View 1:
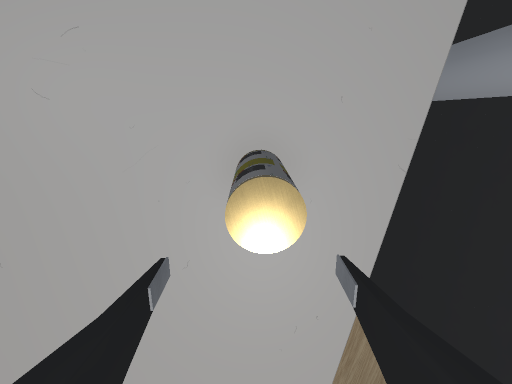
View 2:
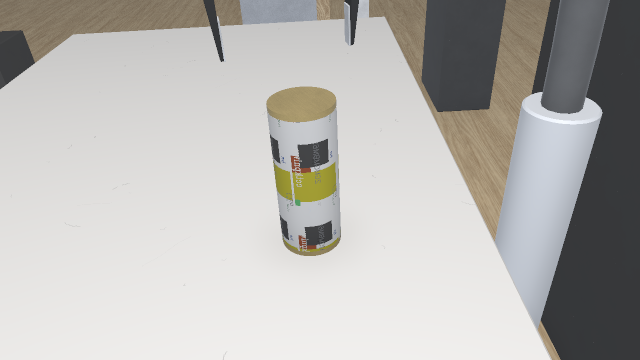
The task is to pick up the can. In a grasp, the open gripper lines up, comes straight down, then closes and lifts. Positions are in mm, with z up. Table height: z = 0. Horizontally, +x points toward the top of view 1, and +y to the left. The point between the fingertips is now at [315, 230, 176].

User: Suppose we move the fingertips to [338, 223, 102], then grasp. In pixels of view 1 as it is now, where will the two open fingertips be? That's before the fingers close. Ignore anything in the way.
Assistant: [203, 186] and [318, 185]

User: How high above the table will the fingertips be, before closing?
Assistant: 102 mm

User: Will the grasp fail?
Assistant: No.

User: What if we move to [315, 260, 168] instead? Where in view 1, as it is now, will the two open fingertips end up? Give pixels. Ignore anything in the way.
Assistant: [117, 258] and [276, 256]

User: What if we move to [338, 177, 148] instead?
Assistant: [270, 205] and [414, 203]
